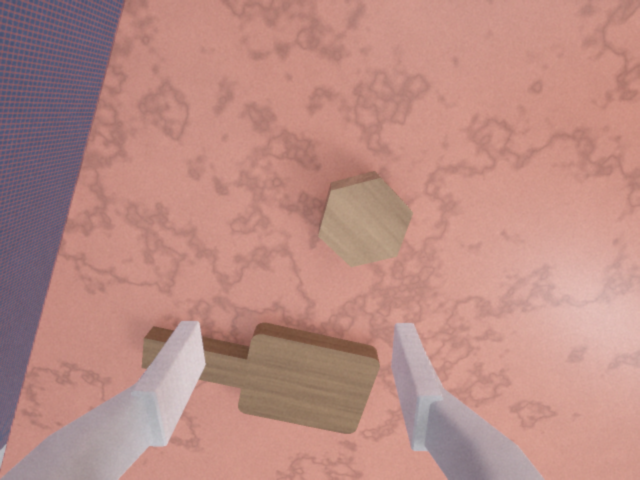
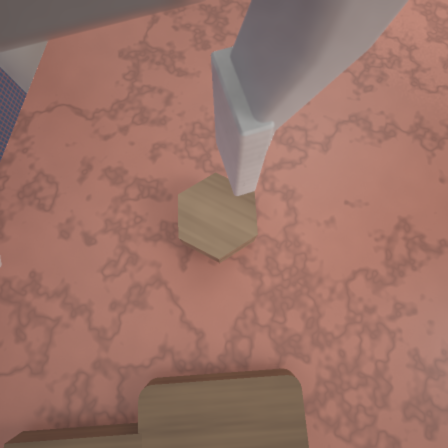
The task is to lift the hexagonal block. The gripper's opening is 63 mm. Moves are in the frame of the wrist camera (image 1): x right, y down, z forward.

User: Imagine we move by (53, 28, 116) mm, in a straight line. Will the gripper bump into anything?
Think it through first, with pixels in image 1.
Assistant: Path of the gripper's tip: (297, 344) to (387, 334)
Height above the table: 113 mm to 13 mm
Nothing is in the way.
Answer: No.

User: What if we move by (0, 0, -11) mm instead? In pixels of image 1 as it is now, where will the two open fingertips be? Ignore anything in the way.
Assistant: (190, 354) and (400, 357)

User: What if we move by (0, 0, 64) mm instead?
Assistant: (244, 306) and (366, 307)
